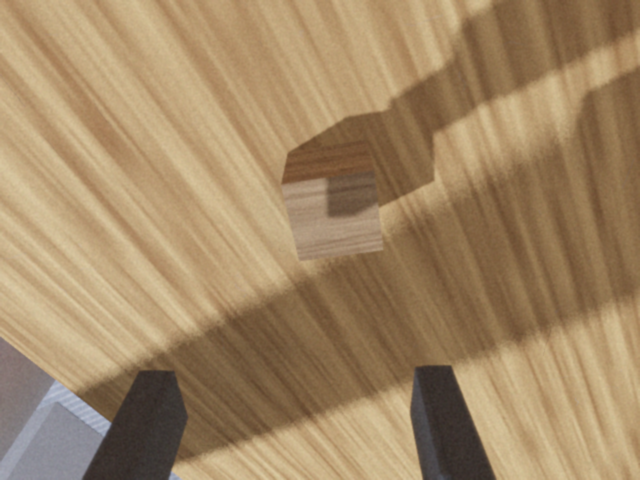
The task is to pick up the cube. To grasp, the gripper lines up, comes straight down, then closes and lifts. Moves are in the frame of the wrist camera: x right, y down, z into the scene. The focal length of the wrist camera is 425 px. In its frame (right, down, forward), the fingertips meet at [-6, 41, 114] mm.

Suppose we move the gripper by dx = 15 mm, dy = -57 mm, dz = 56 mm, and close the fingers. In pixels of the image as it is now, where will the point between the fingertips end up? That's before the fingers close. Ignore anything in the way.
[342, 201]

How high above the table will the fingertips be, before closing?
22 mm

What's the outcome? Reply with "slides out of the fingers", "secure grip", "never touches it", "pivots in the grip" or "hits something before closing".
secure grip
